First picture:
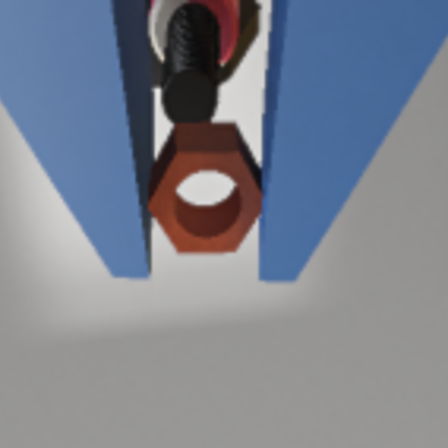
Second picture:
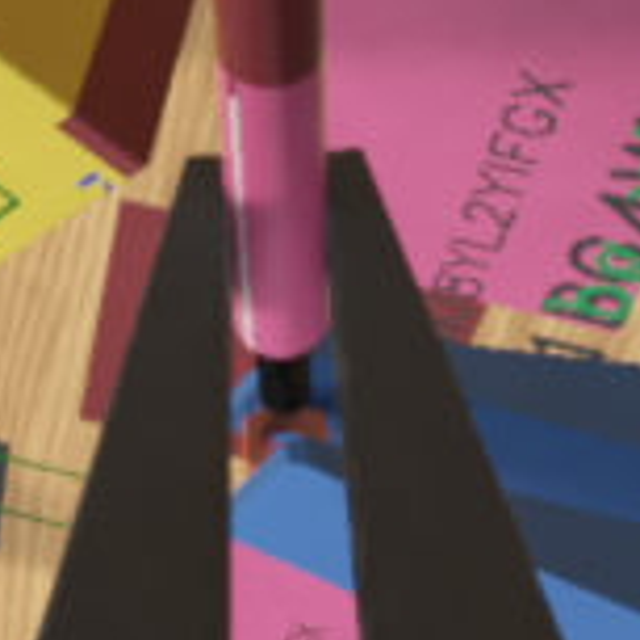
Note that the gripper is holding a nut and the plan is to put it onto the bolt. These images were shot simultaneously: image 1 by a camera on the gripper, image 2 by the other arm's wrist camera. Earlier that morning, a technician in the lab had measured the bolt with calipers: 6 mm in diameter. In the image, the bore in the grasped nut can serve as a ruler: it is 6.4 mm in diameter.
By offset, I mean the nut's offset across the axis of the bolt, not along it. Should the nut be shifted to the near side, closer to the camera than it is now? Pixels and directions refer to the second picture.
Yes
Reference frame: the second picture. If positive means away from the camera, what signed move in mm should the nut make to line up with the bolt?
-1.9 mm
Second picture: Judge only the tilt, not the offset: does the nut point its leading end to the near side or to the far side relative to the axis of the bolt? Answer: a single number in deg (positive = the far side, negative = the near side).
-4
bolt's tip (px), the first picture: (189, 102)
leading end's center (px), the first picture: (204, 173)
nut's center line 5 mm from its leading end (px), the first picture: (207, 204)
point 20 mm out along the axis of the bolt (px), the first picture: (182, 223)
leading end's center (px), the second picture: (286, 438)
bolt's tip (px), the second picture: (284, 394)
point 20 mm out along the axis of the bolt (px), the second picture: (288, 489)
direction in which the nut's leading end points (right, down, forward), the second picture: [-0.04, -0.67, -0.74]
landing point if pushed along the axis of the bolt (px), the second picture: (283, 379)
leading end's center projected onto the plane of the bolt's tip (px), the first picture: (207, 103)
